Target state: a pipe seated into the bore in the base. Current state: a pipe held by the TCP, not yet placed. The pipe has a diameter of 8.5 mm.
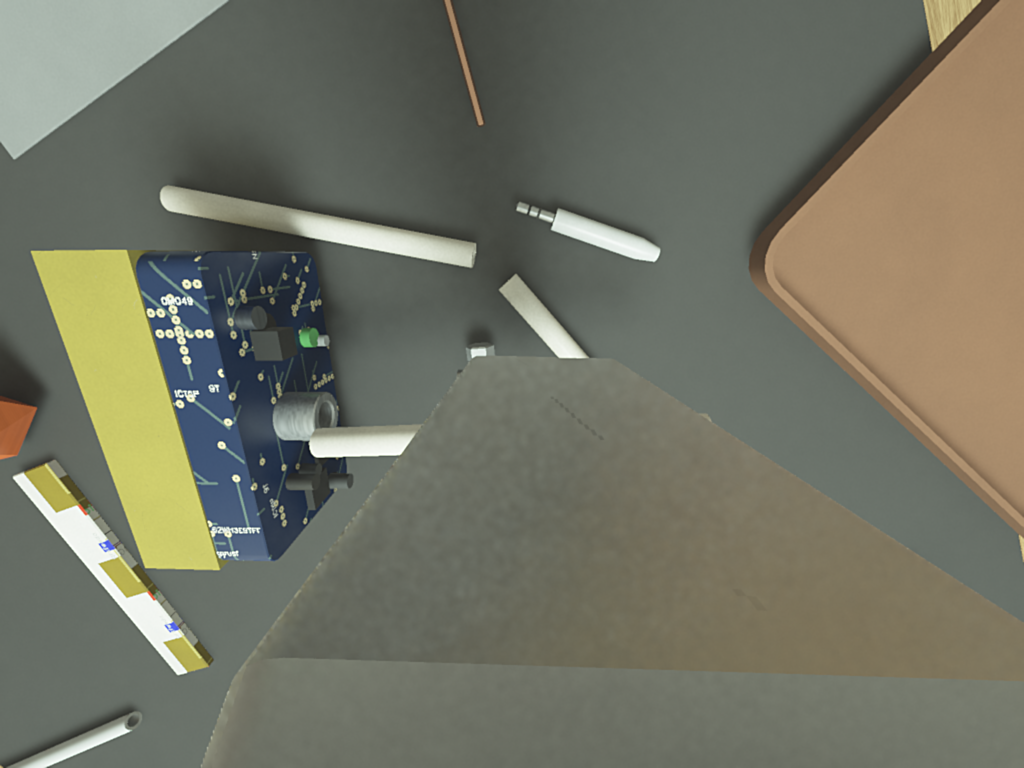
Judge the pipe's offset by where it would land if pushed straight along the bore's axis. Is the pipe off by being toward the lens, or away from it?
Toward the lens, 7 mm.
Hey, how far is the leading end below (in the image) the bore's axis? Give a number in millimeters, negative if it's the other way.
8
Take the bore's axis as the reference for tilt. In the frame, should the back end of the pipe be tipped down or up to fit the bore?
down
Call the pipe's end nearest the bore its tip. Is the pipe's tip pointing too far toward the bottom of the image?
Yes
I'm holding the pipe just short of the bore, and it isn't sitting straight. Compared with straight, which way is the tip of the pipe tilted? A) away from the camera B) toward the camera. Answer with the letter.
A
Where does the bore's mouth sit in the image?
(326, 416)
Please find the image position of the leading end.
(318, 442)
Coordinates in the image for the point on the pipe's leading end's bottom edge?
(318, 456)
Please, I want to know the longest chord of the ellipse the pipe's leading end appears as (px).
28
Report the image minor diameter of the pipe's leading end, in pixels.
17
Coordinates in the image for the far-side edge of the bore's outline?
(333, 416)
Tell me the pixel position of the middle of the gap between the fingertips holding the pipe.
(530, 426)
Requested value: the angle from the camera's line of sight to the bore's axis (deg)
63
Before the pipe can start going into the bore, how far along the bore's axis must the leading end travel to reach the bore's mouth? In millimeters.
2 mm
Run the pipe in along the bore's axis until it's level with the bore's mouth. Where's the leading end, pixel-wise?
(313, 442)
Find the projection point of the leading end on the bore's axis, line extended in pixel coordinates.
(331, 416)
